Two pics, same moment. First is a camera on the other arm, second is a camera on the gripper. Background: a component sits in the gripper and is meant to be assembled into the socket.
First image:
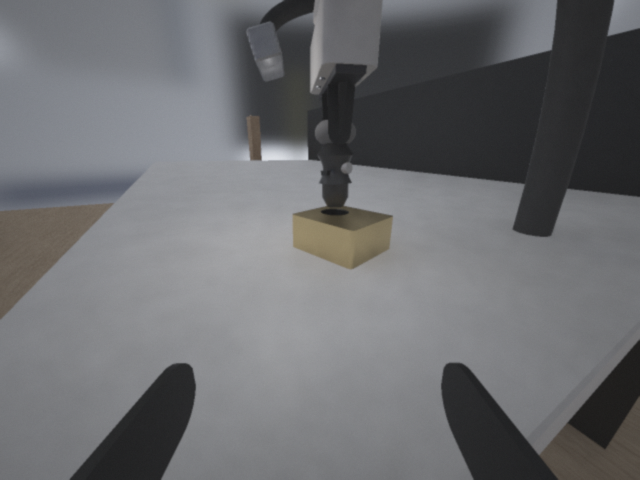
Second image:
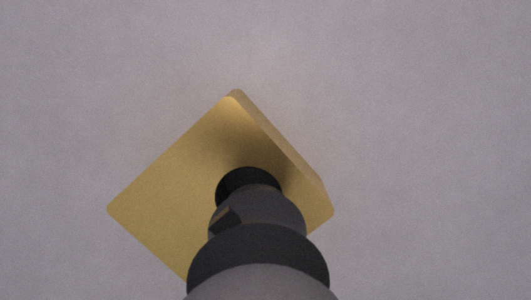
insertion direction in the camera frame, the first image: [-0.01, 0.94, 0.35]
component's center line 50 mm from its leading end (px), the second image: (258, 279)
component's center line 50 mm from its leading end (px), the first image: (335, 159)

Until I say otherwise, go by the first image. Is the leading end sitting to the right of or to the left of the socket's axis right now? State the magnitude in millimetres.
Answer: right, 0.1 mm

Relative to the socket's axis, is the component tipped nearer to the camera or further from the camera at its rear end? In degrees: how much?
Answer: further, 3°

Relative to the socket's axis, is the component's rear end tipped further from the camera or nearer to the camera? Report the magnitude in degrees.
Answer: further, 3°
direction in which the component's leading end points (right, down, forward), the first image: [0.02, 0.95, 0.30]
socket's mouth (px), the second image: (248, 198)
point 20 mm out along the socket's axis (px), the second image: (245, 220)
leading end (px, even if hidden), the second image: (256, 205)
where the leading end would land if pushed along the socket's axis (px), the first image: (335, 211)

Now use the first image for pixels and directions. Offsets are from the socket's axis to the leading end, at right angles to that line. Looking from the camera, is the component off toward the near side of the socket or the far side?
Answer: Far side

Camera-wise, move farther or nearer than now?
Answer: Nearer

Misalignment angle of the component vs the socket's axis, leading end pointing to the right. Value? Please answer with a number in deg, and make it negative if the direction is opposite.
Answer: 2

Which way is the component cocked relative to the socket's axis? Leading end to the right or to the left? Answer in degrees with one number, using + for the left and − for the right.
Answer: -2
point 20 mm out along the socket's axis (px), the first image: (335, 193)
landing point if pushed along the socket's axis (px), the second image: (257, 200)
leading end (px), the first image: (335, 206)
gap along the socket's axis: 5.6 mm
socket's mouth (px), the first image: (334, 211)
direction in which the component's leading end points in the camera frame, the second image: [-0.04, -0.25, 0.97]

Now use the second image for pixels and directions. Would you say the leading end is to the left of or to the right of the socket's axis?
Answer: right

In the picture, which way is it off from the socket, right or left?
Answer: right
